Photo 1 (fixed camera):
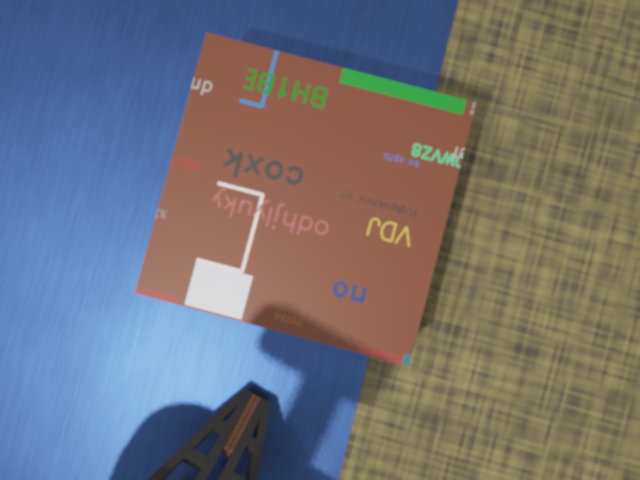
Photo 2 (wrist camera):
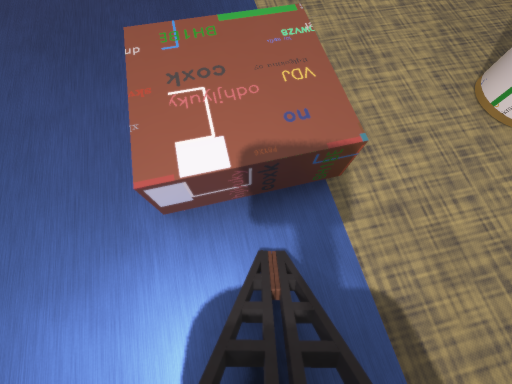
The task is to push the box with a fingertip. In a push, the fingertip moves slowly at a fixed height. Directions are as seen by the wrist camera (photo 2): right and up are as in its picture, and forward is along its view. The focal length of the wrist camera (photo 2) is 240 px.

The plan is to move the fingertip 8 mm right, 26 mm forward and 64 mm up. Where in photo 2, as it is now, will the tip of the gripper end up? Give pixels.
(282, 138)

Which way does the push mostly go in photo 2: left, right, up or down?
up

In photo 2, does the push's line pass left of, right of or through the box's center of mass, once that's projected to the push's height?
Right of it

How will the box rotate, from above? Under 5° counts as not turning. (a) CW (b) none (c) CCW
c
